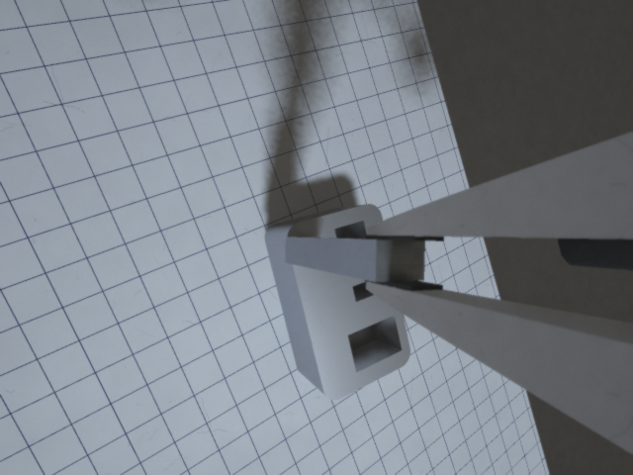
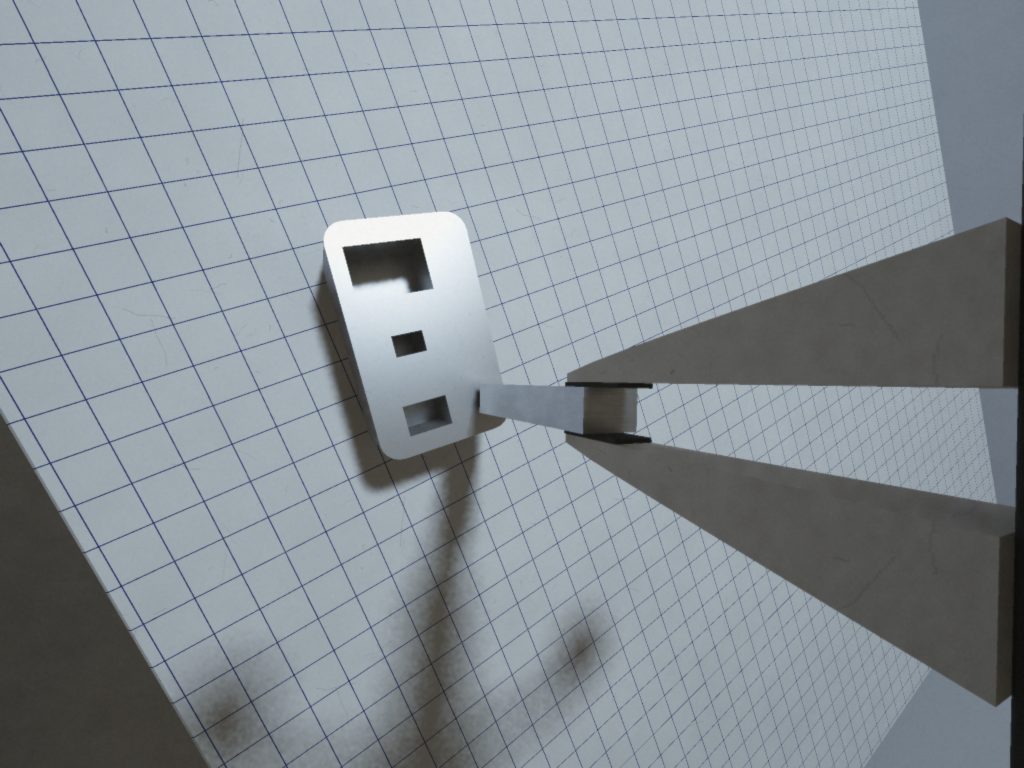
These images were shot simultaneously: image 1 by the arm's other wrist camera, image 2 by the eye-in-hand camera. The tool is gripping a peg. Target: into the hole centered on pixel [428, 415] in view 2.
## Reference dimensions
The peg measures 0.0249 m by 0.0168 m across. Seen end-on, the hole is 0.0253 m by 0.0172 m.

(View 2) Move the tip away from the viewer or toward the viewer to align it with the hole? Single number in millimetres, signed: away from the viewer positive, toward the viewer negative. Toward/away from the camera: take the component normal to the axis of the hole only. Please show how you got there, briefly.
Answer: View 2: tip at (499, 398), hole at (428, 415)
View 1: tip at (303, 250), hole at (351, 236)
Let g be the gap along the axis, d the offset away from view 2's camera, and s the offset downward in view 2
s ≈ -17.3 mm
In view 2 it looks 36.4 mm out along the axis: 0.26 g + 0.96 d + 0.14 s = 36.4
In view 1 it looks -32.2 mm out along the axis: 0.51 g - 0.84 d + 0.16 s = -32.2
Solving: g = 6.2 mm, d = 38.8 mm
Answer: -38.8

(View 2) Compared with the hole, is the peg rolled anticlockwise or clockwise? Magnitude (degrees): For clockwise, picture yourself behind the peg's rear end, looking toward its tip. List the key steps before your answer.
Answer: Across its tip, its midline runs from (499, 412) to (499, 384)
Matched to the hole, that would run from (502, 412) to (496, 384)
So it's rolled about 16° clockwise
Answer: Clockwise, 16°
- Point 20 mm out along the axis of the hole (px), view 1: (367, 236)
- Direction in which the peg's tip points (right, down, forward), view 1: [-0.42, -0.01, 0.91]
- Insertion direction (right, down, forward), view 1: [-0.42, -0.01, 0.91]
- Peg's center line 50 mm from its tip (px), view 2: (541, 402)
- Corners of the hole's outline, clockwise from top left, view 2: (402, 407), (445, 394), (452, 423), (410, 436)
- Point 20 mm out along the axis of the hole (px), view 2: (437, 418)
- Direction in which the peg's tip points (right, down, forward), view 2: [-0.42, -0.01, 0.91]
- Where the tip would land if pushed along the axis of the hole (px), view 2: (495, 398)
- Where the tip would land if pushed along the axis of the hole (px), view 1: (299, 249)
